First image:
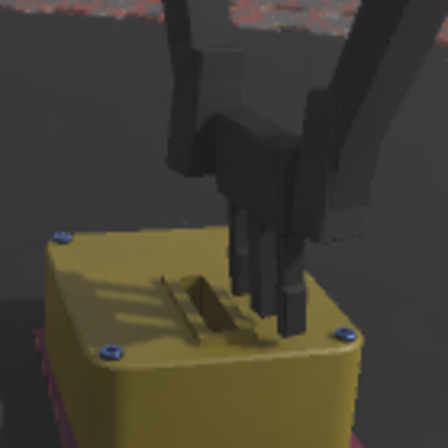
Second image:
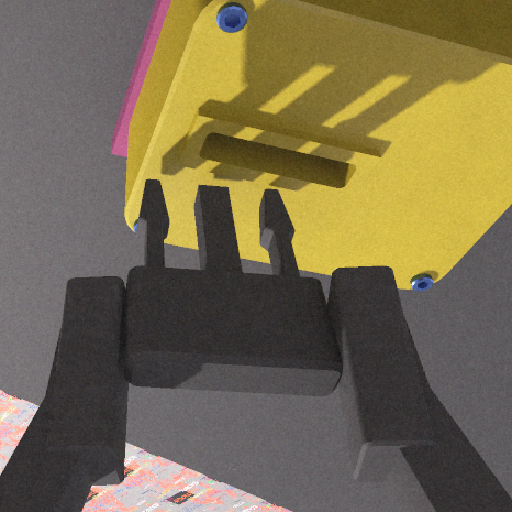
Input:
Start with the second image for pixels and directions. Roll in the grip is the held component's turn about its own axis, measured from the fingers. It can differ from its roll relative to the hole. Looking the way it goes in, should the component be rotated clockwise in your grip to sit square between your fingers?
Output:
No

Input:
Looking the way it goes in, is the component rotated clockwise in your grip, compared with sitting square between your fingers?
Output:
Yes

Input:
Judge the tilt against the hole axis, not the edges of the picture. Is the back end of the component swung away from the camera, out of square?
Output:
No

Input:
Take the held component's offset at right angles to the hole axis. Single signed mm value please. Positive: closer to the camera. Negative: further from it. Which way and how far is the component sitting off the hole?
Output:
-6.1

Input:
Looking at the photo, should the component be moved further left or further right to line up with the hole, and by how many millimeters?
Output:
Further right, 14.6 mm

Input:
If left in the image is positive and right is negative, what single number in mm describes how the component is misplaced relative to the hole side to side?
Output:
+14.6 mm

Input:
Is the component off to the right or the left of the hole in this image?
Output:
The left

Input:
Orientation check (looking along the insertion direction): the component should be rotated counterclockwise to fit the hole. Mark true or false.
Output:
False

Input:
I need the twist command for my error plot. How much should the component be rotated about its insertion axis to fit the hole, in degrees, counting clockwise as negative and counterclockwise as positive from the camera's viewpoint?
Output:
-9°

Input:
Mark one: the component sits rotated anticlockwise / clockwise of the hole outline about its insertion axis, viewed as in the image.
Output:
anticlockwise

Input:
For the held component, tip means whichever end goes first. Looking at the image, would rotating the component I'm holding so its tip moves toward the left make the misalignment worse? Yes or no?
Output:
Yes

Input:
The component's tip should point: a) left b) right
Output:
b

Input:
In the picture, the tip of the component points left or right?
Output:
left
